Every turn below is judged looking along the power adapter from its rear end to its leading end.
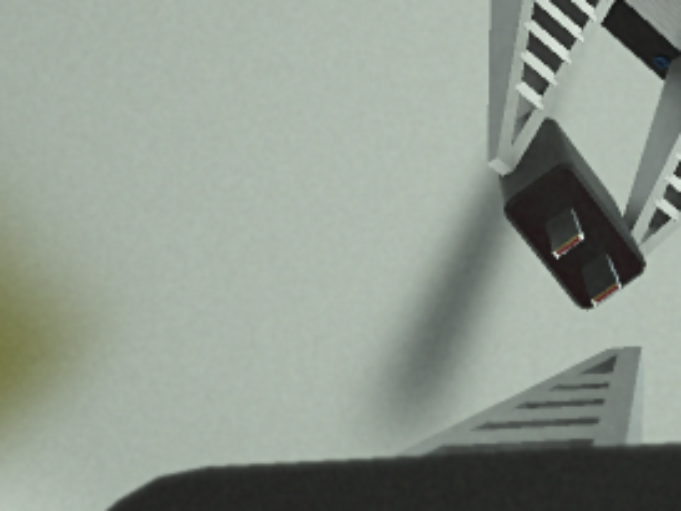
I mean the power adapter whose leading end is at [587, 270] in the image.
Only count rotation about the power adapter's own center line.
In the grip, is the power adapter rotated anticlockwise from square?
Yes
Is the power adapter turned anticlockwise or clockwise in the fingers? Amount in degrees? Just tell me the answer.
13° anticlockwise
